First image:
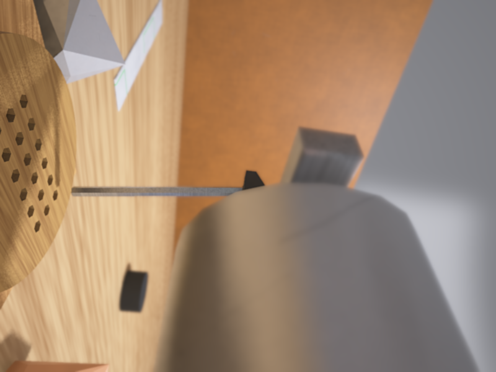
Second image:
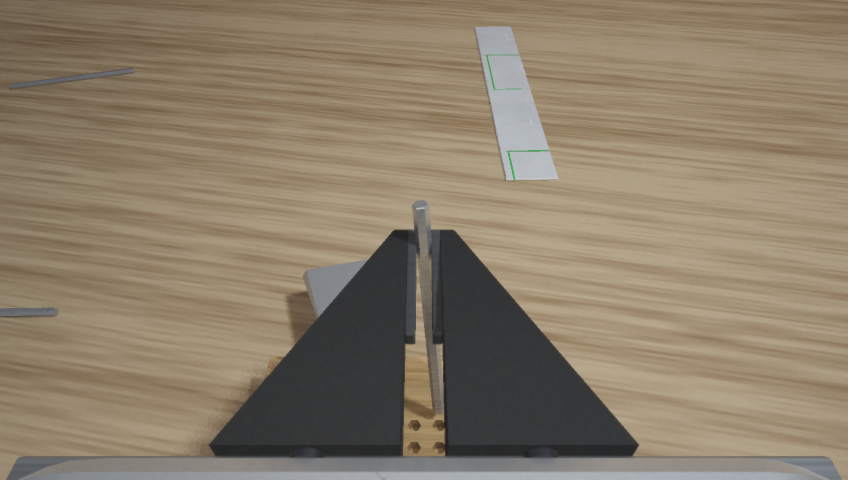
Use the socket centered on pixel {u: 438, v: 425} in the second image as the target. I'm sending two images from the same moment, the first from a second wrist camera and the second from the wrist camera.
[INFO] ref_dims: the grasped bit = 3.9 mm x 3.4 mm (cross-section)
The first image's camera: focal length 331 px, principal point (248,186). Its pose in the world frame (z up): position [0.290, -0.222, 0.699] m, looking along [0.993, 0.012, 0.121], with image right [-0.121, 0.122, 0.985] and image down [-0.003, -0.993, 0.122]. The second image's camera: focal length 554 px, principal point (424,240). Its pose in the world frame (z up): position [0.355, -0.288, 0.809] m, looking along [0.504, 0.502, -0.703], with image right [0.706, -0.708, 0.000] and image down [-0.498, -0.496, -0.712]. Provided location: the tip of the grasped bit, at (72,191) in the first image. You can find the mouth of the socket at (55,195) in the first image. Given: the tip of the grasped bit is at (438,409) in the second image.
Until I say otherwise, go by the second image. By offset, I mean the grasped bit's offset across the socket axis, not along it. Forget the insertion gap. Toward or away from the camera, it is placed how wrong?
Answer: Too far away from the camera

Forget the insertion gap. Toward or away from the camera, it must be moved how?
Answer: Toward the camera

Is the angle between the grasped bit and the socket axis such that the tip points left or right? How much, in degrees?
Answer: Right, 4 degrees

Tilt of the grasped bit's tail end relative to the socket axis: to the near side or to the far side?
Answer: Far side

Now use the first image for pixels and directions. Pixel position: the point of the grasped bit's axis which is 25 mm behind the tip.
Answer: (142,191)

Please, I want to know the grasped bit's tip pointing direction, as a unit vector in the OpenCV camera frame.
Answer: [-0.99, 0.00, -0.14]

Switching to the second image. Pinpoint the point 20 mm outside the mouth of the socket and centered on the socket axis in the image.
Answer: (440,392)

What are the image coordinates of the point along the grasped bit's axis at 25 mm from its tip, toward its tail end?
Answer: (434,358)

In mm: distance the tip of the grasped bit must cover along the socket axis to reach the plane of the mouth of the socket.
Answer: 5.0 mm

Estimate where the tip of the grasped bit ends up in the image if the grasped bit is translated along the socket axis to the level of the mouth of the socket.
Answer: (438,417)

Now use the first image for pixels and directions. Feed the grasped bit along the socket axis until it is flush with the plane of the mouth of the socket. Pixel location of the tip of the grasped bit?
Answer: (58,189)
